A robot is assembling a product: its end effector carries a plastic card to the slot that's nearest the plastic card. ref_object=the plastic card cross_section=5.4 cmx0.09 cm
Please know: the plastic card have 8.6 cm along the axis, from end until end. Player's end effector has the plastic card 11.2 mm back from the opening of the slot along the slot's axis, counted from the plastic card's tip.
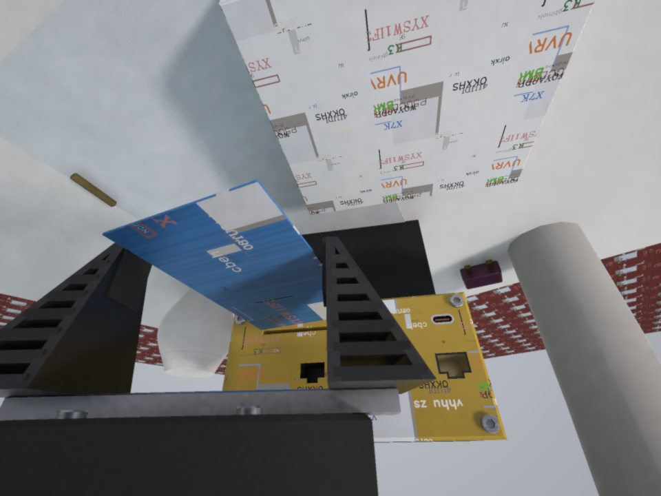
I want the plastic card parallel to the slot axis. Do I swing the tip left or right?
left

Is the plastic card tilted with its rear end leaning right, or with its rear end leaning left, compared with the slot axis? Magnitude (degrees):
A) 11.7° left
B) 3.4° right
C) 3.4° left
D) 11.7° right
A

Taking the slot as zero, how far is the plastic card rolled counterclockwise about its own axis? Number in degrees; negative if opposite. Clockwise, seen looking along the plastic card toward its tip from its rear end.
0.0

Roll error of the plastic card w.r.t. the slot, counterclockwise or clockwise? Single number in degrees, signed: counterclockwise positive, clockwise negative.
0.0

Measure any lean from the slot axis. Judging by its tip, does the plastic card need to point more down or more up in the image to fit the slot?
up

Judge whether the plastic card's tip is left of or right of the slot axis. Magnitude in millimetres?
right, 0.4 mm
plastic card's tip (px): [308, 321]
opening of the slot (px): [312, 328]
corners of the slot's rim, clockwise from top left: [264, 330], [364, 323], [364, 326], [263, 334]
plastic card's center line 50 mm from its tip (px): [249, 273]
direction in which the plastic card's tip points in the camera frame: [0.38, 0.54, 0.75]
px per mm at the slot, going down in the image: 1.9
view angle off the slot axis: 22.0°
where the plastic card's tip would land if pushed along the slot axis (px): [313, 328]
